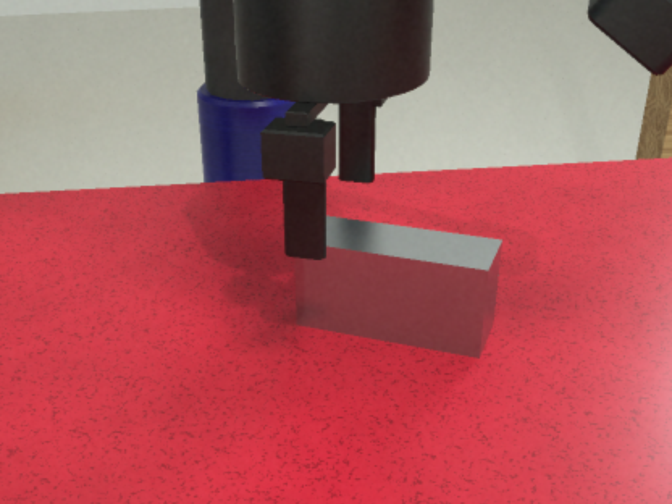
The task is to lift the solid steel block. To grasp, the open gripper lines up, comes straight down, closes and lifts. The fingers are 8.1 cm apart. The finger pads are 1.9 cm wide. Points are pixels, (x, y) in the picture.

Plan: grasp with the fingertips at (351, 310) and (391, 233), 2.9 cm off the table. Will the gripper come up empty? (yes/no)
no
